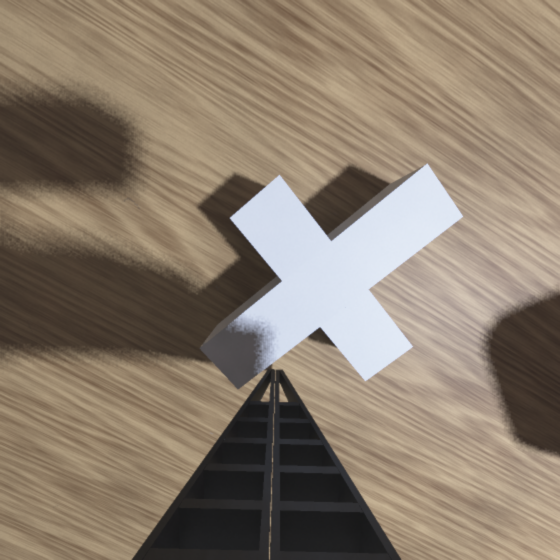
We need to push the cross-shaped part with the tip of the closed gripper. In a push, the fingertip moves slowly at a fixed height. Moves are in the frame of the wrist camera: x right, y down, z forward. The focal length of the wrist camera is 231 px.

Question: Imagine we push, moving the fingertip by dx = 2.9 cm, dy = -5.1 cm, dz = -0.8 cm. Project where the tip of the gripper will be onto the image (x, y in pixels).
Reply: (339, 268)

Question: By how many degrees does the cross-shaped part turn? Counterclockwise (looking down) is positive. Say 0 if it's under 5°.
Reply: 17

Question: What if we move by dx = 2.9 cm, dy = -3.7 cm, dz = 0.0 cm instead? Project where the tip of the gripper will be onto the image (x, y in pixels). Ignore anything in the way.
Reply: (335, 298)
